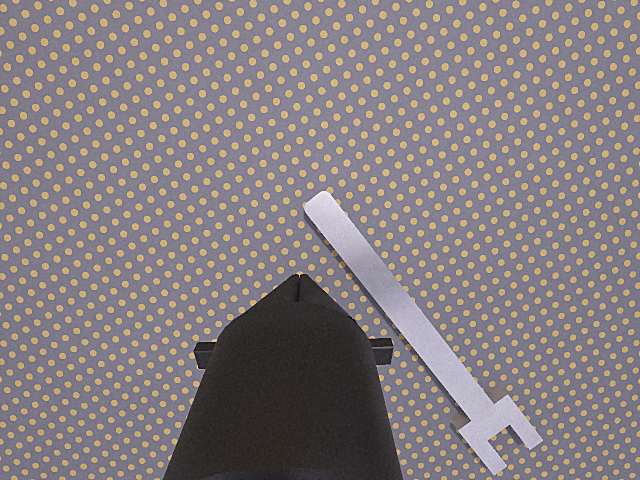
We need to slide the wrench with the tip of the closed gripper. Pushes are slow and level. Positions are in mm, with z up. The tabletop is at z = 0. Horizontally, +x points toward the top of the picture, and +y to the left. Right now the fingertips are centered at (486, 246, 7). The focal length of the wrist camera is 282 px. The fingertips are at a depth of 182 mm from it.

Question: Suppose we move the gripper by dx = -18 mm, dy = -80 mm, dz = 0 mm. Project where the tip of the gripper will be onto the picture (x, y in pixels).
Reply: (421, 305)

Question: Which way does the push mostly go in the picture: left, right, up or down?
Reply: right

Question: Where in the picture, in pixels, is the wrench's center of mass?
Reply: (427, 343)

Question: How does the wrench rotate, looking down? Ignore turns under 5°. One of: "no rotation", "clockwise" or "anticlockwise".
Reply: clockwise
